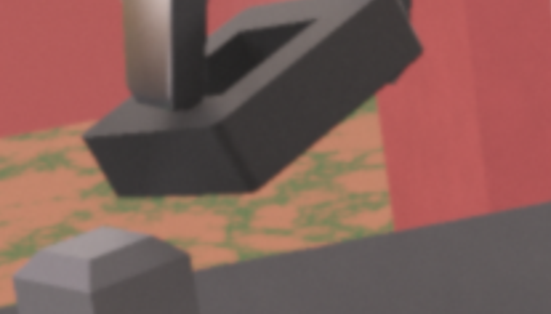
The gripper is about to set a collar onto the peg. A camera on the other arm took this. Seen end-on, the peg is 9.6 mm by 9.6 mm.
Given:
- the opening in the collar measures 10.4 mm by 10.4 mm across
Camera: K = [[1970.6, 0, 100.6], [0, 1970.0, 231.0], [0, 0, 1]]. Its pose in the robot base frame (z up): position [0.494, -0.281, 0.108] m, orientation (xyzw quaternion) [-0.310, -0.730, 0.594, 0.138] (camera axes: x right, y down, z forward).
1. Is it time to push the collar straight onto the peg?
No. Tilt the collar's top 20° right and 4° to the far side, pivoting on its bottom. Roll it 5° counterclockwise, as seen from its top. Shift the collar 1.39 cm left and 0.30 cm to the near side. Then slide it straight on.
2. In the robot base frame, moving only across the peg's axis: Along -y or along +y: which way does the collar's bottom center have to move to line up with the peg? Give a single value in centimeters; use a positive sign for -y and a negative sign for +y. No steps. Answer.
0.63
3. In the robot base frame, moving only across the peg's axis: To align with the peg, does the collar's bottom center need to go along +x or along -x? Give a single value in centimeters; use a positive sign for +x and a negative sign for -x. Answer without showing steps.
1.27
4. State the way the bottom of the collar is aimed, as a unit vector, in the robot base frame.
[-0.30, 0.17, -0.94]
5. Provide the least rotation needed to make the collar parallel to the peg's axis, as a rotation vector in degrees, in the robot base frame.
[-10, -18, 0]
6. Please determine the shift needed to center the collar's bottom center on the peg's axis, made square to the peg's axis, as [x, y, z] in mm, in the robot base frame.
[12.7, -6.3, 0.0]
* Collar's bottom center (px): (268,127)
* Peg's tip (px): (96,242)
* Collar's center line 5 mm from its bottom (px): (236,71)
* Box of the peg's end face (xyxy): [39, 226, 153, 259]
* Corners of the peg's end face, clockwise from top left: (39,249), (102,226), (153,234), (89,259)
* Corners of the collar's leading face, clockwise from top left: (113,201), (279,69), (431,50), (254,196)
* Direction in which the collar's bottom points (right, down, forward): [0.49, 0.82, 0.29]
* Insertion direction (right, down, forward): [0.17, 0.95, 0.26]
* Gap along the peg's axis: 0.58 cm
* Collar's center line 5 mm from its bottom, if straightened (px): (258,62)
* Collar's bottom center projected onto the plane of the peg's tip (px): (279,202)
